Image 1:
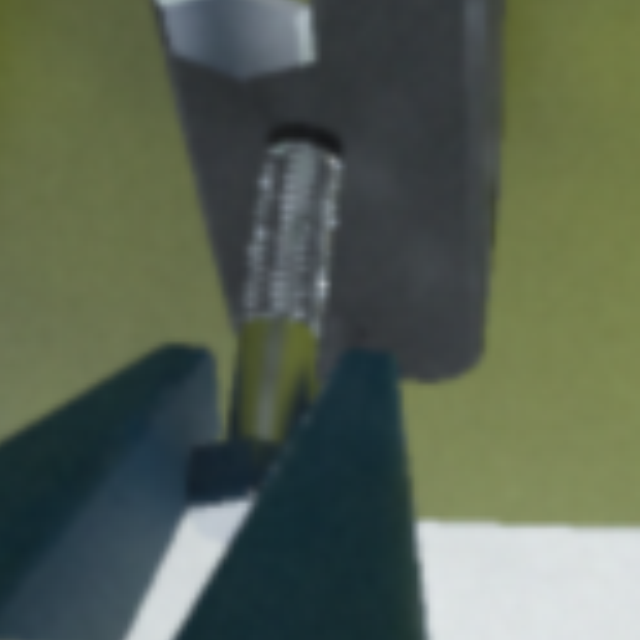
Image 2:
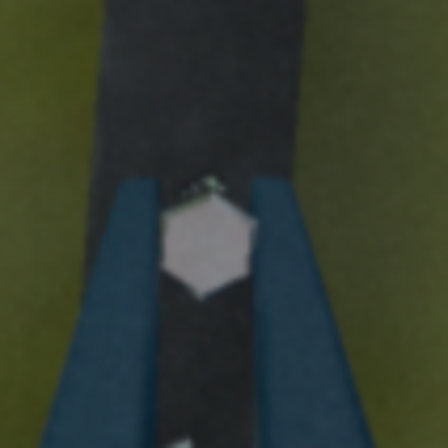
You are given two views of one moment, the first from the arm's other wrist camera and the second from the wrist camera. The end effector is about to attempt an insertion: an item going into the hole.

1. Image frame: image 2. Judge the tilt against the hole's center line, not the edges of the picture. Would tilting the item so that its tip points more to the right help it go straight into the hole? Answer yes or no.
no
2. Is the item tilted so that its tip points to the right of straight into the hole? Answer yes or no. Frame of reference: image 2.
yes
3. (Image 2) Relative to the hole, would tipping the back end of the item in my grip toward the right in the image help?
Yes
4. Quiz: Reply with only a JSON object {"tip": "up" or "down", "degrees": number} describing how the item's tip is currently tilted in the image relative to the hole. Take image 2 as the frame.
{"tip": "up", "degrees": 2}
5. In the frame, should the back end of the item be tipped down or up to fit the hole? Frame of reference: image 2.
up
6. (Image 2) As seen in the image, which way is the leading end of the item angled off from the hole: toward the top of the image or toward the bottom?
top
